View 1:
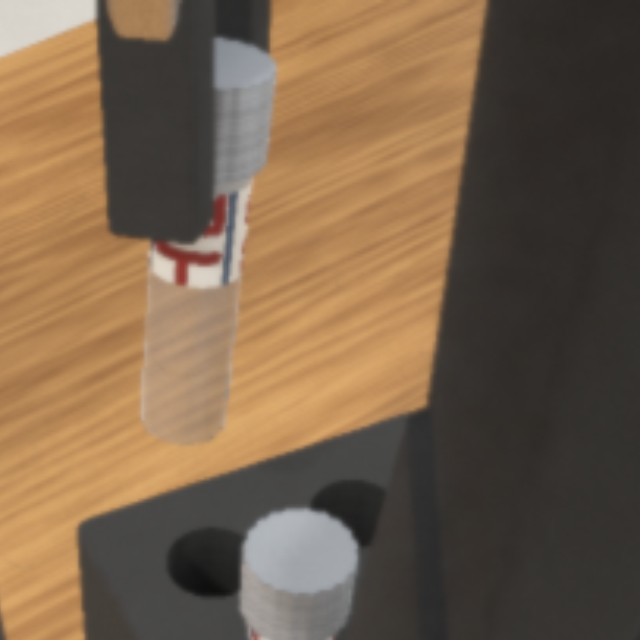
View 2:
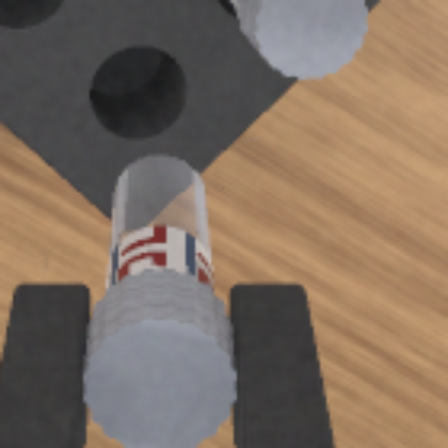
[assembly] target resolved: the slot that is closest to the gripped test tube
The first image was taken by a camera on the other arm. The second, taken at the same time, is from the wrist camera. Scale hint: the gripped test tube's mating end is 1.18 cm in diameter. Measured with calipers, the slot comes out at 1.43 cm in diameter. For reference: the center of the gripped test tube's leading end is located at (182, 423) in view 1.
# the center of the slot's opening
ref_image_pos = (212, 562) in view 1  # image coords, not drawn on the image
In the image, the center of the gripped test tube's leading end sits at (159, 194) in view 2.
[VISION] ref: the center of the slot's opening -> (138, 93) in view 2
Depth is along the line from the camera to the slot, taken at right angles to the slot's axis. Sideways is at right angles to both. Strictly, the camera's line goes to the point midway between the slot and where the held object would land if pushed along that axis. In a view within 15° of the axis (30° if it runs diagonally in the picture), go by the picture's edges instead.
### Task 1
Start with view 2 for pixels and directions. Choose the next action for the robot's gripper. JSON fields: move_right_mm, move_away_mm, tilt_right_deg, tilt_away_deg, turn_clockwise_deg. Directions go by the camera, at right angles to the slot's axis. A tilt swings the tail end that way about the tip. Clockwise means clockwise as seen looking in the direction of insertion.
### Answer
{"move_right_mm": 3.3, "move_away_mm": -4.5, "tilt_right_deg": 9, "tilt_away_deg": 4, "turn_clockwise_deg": 0}
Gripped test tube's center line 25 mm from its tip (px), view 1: (197, 249)
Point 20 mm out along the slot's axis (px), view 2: (163, 141)
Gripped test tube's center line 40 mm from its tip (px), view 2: (159, 350)
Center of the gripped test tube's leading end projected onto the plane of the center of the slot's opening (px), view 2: (130, 129)
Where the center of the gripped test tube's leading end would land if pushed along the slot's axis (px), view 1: (181, 547)

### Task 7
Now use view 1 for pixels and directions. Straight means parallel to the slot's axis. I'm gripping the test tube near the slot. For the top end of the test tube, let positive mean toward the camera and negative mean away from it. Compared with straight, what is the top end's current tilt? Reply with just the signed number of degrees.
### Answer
-9

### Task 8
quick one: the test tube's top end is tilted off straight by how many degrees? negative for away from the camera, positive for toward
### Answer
-9°
